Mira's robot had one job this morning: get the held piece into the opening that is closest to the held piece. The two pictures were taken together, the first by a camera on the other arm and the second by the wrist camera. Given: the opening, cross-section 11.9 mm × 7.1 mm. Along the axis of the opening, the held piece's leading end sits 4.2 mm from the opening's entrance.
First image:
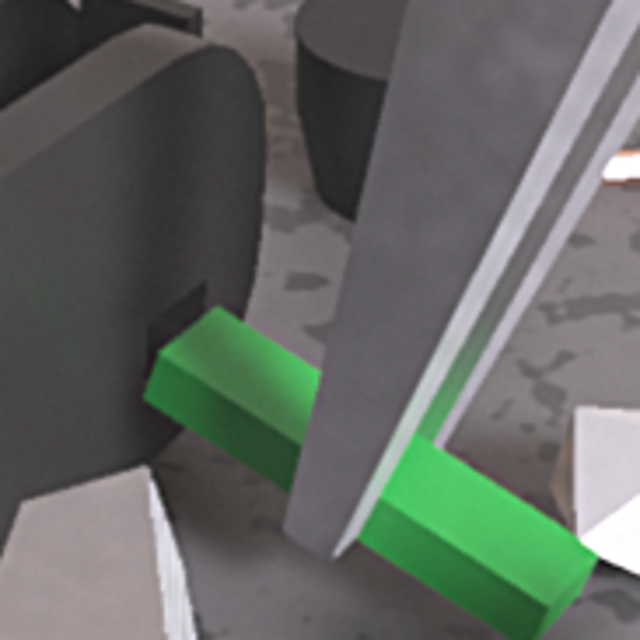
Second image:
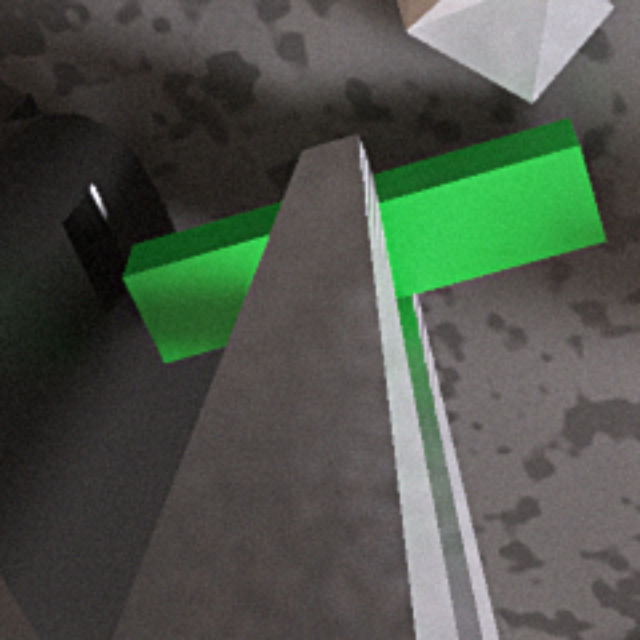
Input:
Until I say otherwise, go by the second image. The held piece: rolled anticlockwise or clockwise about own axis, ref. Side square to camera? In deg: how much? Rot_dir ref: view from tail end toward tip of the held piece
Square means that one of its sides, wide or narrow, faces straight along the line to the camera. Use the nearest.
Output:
anticlockwise, 29.1°
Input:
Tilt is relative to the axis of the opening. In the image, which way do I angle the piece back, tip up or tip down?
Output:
Tip up
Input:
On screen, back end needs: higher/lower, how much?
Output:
Lower, 7.9°
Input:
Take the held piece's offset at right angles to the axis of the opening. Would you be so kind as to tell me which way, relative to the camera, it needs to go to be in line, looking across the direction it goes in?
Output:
Toward the camera
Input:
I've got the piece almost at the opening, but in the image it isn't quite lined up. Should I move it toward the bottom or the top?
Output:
top
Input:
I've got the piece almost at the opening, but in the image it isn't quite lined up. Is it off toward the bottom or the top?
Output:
bottom
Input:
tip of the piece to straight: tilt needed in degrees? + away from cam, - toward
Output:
+12.9°
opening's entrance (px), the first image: (177, 330)
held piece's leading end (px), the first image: (180, 352)
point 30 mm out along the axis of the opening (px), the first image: (420, 420)
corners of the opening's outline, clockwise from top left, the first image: (148, 326), (208, 279), (206, 334), (146, 382)
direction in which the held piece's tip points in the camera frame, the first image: [-0.80, -0.54, 0.27]
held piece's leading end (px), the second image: (148, 303)
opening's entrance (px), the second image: (101, 251)
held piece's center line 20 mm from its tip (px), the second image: (324, 253)
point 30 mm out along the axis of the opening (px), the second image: (355, 214)
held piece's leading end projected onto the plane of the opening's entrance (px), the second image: (115, 308)
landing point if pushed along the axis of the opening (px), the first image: (147, 339)
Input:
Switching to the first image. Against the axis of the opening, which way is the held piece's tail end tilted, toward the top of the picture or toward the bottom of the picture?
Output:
down
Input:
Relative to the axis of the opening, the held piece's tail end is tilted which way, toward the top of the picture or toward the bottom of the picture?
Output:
down
